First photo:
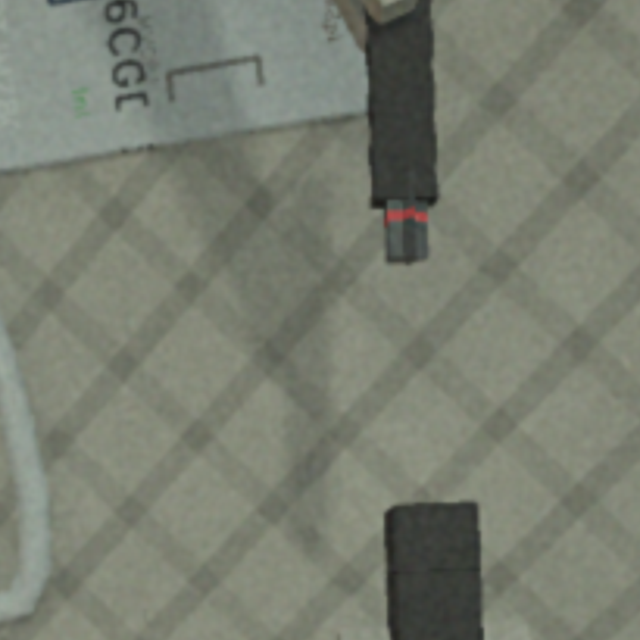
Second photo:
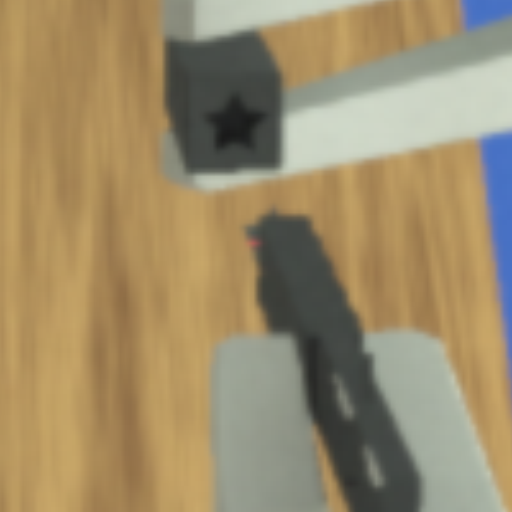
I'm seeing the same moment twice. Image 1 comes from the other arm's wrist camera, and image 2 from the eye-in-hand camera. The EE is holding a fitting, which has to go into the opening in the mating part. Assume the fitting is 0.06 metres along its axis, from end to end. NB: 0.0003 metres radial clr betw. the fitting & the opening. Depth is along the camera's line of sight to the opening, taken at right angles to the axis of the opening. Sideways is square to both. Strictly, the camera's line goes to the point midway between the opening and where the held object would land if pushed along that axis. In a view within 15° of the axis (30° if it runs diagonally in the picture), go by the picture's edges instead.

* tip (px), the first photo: [406, 260]
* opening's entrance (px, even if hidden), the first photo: [430, 505]
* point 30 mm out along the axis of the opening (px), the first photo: [422, 255]
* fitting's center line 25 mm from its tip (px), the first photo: [399, 51]
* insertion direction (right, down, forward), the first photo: [0.03, 1.00, 0.00]
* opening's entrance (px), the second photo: [234, 124]
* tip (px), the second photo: [272, 234]
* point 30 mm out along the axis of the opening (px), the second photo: [274, 214]
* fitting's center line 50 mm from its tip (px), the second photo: [370, 466]
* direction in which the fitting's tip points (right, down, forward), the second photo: [0.02, -0.35, 0.94]
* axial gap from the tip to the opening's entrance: 30 mm
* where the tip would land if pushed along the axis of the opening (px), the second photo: [234, 143]
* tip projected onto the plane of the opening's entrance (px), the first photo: [413, 506]

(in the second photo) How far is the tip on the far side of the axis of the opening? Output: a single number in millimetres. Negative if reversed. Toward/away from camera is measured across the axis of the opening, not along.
2

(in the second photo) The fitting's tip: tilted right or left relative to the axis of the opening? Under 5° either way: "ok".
ok
